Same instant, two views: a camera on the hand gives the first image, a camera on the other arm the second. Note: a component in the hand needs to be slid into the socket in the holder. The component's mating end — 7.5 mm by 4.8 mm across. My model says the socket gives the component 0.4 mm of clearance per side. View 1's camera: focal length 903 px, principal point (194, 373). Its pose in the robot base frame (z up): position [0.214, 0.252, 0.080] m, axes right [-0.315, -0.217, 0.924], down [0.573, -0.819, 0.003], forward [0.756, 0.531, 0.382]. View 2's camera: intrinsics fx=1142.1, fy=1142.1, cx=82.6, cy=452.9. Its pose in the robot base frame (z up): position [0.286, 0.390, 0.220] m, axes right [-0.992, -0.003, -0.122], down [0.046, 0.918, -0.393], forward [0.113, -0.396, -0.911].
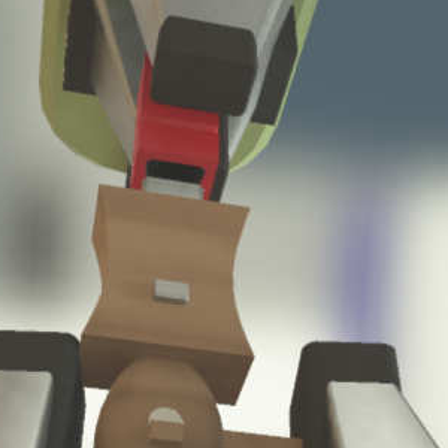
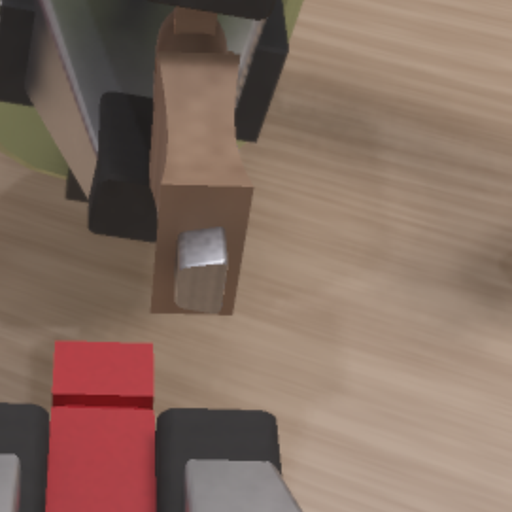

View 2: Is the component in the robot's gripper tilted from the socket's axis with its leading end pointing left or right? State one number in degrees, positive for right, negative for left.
0
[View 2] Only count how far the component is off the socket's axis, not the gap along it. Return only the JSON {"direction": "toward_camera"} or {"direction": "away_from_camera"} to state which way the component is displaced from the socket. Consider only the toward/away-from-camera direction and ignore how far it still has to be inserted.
{"direction": "away_from_camera"}
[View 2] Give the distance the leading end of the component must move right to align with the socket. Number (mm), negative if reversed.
-9.6
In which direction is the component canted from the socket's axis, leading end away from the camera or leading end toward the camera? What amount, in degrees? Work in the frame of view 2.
0°
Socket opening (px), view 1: (173, 178)
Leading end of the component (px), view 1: (170, 194)
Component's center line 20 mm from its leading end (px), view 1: (164, 318)
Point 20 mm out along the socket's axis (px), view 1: (168, 283)
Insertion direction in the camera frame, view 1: [0.01, -0.80, 0.60]
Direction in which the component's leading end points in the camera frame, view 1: [0.02, -0.80, 0.60]
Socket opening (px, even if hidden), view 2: (102, 383)
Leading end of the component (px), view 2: (200, 288)
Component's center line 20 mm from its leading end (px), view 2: (194, 161)
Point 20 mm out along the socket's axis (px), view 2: (105, 236)
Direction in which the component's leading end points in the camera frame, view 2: [-0.03, 0.79, -0.61]
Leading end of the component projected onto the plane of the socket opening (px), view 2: (206, 397)
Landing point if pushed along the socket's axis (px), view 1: (174, 121)
